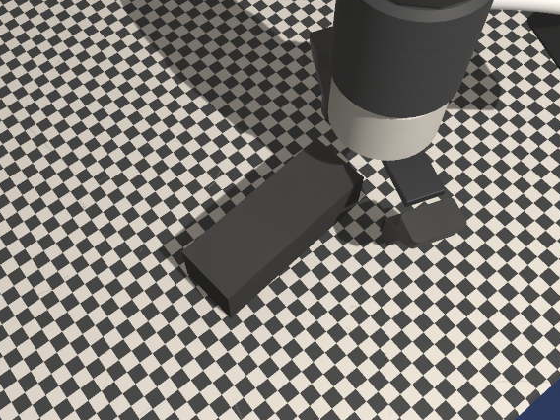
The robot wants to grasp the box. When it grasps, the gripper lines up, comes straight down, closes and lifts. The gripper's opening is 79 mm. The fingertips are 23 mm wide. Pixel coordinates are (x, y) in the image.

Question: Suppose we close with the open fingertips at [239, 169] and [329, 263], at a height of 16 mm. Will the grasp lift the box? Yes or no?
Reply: Yes
